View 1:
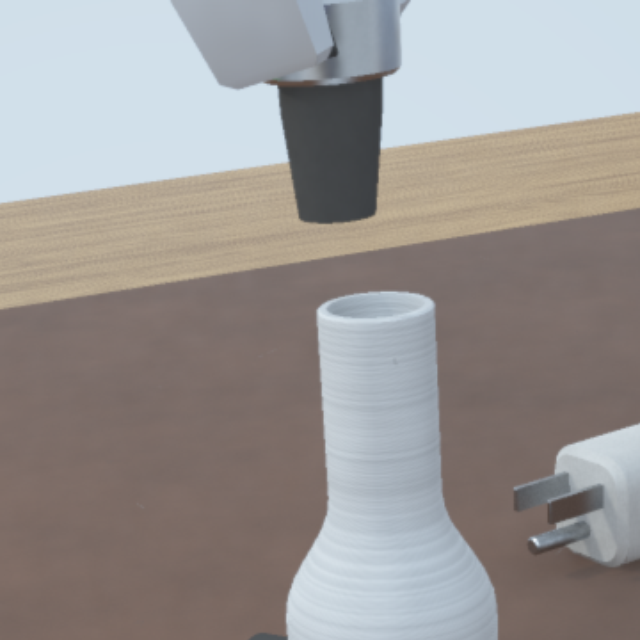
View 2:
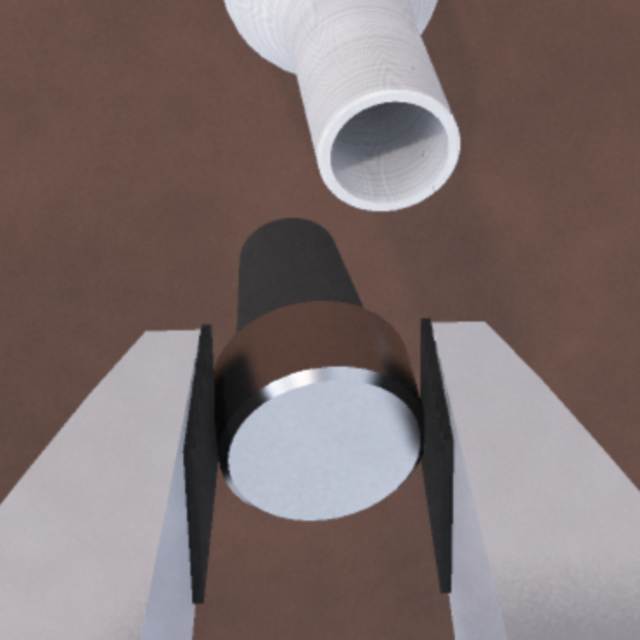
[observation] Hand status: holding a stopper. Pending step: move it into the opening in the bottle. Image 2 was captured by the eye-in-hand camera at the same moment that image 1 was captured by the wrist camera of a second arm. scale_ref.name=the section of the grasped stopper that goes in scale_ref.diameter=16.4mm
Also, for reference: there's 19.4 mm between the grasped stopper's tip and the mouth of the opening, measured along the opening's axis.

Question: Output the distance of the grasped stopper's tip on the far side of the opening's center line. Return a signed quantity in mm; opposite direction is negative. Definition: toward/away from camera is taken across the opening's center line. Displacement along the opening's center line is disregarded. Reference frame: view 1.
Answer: -15.9
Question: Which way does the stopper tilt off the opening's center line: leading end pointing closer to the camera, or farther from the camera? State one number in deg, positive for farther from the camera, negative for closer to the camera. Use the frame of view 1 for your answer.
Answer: 0
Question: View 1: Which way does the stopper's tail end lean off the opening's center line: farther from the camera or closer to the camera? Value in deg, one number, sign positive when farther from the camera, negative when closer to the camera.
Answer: 0
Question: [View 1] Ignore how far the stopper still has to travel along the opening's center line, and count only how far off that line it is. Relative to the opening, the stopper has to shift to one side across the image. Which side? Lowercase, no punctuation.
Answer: right
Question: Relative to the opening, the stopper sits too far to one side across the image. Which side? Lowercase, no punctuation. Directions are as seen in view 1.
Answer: left
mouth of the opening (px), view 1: (375, 305)
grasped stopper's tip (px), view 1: (337, 215)
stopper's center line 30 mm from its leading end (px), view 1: (326, 25)
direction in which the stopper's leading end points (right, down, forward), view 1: [0.09, 0.93, 0.35]
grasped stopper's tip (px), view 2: (288, 257)
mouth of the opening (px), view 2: (390, 153)
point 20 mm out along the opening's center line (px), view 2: (416, 237)
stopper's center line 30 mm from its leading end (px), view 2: (319, 419)
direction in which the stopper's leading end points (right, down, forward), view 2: [-0.19, -0.56, 0.80]
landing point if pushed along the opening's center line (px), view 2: (272, 174)
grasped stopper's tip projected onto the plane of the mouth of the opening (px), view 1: (344, 330)
